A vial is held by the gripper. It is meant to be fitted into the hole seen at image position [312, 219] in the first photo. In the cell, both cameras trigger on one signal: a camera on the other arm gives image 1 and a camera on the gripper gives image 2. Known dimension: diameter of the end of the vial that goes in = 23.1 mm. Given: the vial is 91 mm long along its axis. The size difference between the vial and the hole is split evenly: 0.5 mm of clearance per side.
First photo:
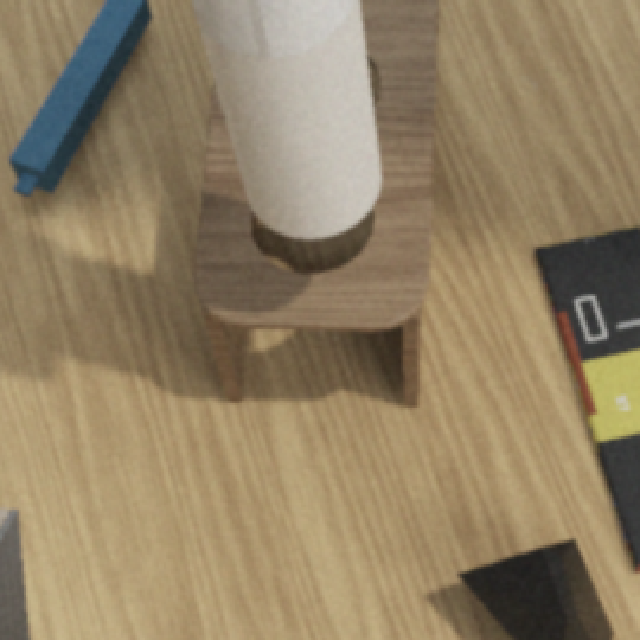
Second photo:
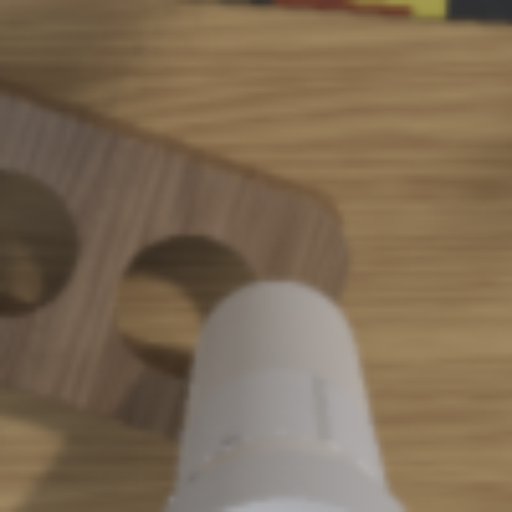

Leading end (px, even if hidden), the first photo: (314, 184)
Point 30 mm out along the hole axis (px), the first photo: (299, 120)
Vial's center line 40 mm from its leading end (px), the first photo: (280, 16)
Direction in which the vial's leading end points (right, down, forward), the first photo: [0.08, 0.34, 0.94]
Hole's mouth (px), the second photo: (188, 307)
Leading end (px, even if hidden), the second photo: (275, 356)
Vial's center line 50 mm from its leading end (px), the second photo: (279, 480)
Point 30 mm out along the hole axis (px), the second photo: (182, 349)
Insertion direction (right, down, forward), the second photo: [-0.07, -0.16, 0.98]
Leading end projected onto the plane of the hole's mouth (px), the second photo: (271, 314)
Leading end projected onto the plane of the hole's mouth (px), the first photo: (325, 279)

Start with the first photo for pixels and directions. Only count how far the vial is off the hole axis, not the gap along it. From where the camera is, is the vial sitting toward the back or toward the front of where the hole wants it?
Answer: front

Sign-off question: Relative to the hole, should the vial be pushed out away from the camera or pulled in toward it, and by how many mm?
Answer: Out away from the camera, 13.5 mm
